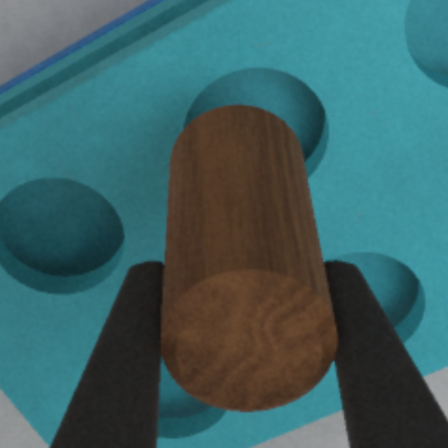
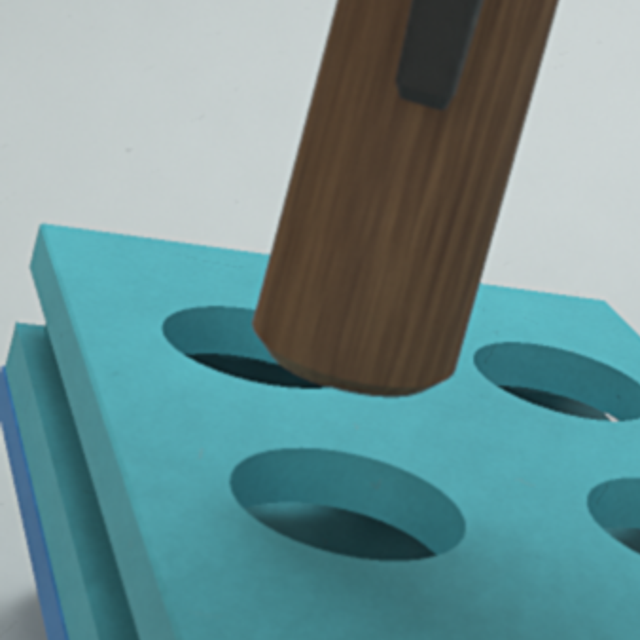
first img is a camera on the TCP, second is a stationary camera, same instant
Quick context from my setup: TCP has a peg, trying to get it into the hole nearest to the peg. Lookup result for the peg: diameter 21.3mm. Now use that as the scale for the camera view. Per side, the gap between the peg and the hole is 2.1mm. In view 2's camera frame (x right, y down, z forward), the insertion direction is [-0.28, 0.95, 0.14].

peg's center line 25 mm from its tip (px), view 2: (413,131)
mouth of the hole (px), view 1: (255,136)
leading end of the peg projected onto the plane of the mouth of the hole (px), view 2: (311,506)
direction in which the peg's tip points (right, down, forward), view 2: [-0.28, 0.95, 0.14]

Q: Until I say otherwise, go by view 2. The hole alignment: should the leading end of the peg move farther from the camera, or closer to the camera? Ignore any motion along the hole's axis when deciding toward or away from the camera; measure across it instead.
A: farther

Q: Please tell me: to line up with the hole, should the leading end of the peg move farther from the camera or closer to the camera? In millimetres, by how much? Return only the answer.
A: farther, 3.4 mm
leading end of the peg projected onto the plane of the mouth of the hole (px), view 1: (233,119)
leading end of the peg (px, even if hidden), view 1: (236,161)
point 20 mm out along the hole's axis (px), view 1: (261,189)
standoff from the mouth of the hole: 16.2 mm
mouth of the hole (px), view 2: (349,501)
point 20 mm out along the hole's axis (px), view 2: (397,325)
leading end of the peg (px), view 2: (350,361)
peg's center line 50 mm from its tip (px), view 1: (248,343)

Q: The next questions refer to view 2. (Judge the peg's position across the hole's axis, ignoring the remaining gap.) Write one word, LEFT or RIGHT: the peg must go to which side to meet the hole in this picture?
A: RIGHT

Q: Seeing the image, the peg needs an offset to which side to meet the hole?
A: The right

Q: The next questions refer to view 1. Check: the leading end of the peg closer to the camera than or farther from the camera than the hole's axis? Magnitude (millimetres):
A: closer, 3.5 mm

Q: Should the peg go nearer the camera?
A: No
